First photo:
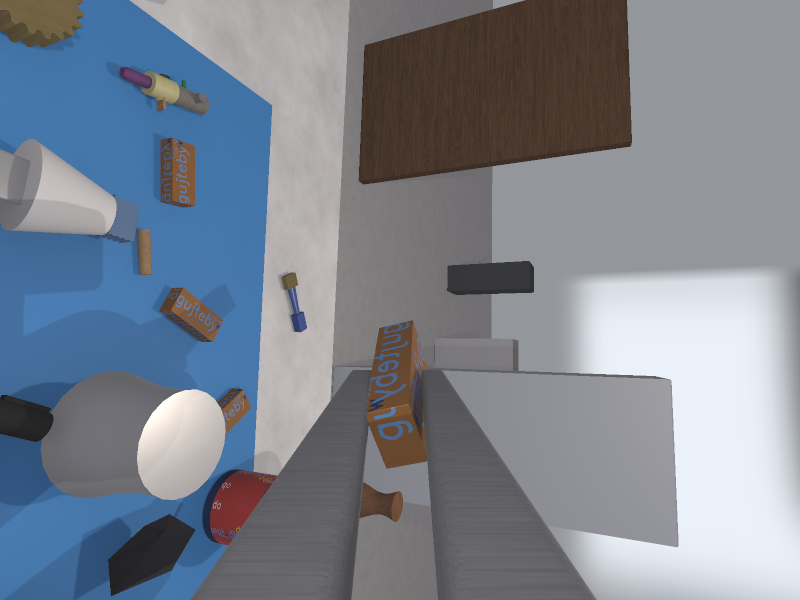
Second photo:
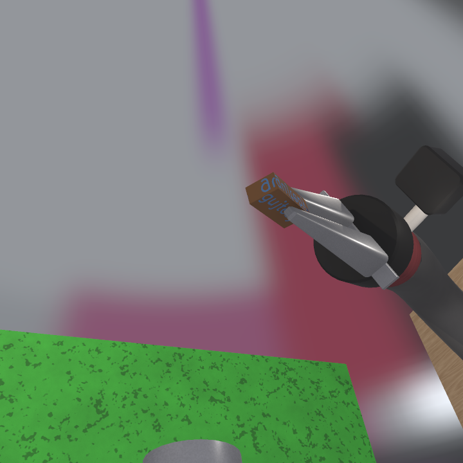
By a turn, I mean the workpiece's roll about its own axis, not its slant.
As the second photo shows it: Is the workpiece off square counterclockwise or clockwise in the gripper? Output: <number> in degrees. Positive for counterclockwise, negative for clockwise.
-16.4
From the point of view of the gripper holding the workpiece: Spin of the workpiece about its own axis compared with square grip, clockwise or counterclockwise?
Counterclockwise
